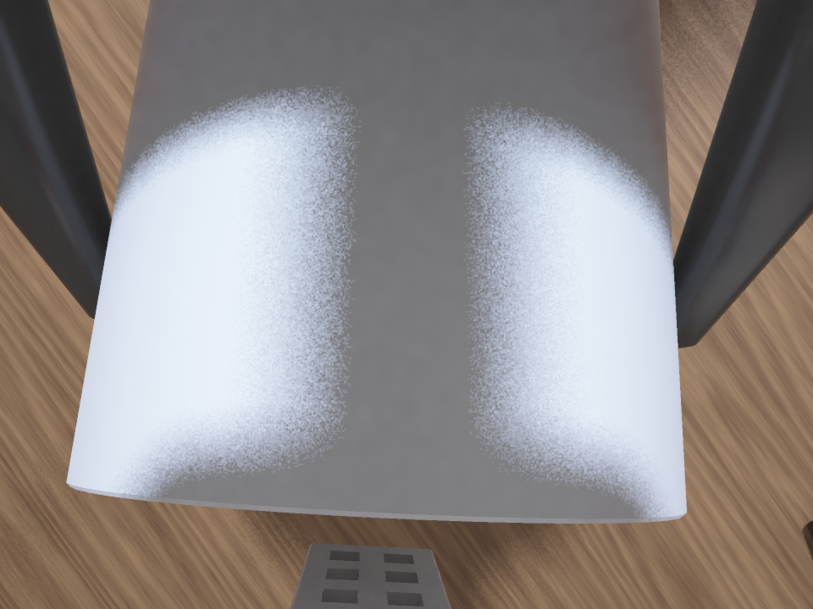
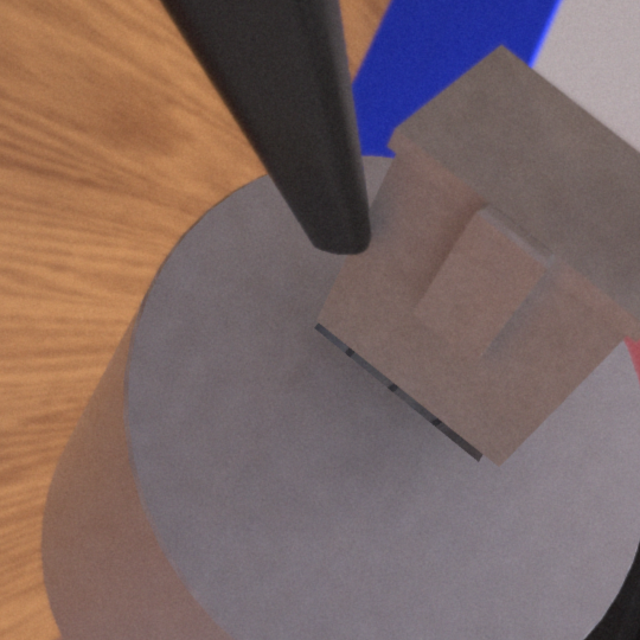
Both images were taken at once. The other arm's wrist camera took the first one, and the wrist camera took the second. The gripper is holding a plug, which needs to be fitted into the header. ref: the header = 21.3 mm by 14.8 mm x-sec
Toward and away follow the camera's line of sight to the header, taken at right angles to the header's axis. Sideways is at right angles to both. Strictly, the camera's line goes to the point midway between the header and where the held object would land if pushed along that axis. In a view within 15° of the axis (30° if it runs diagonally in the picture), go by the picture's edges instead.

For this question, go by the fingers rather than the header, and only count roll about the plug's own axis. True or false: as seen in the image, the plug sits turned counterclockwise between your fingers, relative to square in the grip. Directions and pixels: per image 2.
False
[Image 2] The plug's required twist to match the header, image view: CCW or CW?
CCW
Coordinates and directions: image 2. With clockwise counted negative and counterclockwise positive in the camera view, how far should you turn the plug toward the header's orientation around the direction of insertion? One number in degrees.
+5°
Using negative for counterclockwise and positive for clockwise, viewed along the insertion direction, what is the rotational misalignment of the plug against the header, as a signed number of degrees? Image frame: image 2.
+5°
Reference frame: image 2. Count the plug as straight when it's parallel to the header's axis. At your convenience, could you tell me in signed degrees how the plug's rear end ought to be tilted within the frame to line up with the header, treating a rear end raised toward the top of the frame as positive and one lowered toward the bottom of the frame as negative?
-9°
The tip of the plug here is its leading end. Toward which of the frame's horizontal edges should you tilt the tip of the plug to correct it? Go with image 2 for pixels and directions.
Toward the top edge
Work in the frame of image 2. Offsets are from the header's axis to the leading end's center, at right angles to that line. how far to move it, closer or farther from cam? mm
farther, 4.2 mm
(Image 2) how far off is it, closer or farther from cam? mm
closer, 4.2 mm
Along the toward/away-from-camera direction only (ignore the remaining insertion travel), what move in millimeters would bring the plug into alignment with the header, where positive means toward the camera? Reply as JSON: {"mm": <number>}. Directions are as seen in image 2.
{"mm": -4.2}
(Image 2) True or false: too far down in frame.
True
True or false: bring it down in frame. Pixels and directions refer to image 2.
False
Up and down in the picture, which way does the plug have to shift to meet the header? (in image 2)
Up
